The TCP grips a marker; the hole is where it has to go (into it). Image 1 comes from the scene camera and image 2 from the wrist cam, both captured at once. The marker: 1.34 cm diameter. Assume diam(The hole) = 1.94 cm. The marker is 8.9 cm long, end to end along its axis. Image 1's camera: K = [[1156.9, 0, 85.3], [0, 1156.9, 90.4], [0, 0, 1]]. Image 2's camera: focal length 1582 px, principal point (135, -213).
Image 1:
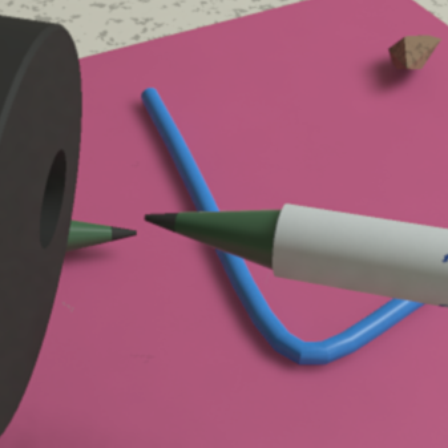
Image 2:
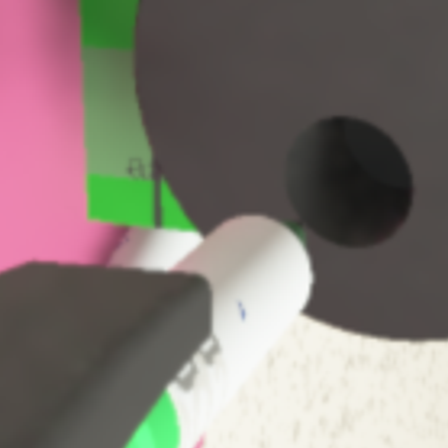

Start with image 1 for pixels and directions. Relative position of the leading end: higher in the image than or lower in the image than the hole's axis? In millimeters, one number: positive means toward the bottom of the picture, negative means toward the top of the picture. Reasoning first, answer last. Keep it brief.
Leading end at (145, 217), hole at (53, 198)
Gap along the axis ≈ 17.9 mm
Pushed straight in, it lands at (54, 200)
Its miss has a component of 1.8 px toward the bottom of the picture
Scale that way ≈ 5.22 px/mm
Offset = 1.8 / 5.22 = 0.3 mm
Answer: 0.3
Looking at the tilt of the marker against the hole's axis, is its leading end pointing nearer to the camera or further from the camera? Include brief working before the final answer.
If it were straight, the marker would be seen about 83° from end-on
It's seen about 73° from end-on
Its back end leans 83 - 73 = 10° nearer to the camera, so its leading end points further from the camera
Answer: further
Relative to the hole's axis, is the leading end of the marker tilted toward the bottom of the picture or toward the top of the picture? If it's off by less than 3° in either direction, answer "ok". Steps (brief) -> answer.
Leading end at (145, 217)
50 mm back along its center line: (415, 262)
If it were straight, that would be at (413, 266)
The difference has a component of 3.5 px toward the top of the picture
At about 5.63 px/mm, that's 3.5 / 5.63 = 0.6 mm
Its back end leans asin(0.6 / 50) = 1° that way, so its leading end points toward the bottom of the picture
Answer: ok
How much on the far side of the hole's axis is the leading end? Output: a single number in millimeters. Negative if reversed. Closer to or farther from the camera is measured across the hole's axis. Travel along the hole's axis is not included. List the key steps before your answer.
Image 1: leading end at (145, 217), hole at (53, 198)
Image 2: leading end at (300, 226), hole at (347, 182)
Let g be the gap along the axis, d the offset away from image 1's camera, and s the offset downward in image 1
s ≈ 0.3 mm
In image 1 it looks 17.8 mm out along the axis: 0.98 g + 0.2 d = 17.8
In image 2 it looks 8.7 mm out along the axis: 0.42 g + 0.91 d + 0.03 s = 8.7
Solving: g = 17.9 mm, d = 1.3 mm
Answer: 1.3
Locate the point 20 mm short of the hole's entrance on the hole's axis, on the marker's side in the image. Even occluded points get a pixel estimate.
(155, 217)
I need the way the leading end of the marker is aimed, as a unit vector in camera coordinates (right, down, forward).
[-0.93, -0.12, 0.35]
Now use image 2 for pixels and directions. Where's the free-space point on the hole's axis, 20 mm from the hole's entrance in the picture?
(303, 226)
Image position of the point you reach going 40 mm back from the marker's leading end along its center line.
(226, 302)
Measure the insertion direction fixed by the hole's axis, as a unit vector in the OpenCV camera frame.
[0.42, -0.07, 0.91]
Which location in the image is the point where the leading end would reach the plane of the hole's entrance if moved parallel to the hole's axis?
(340, 186)
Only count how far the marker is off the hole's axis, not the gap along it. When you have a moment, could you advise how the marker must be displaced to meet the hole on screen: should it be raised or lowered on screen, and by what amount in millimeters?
Raised, 0.8 mm
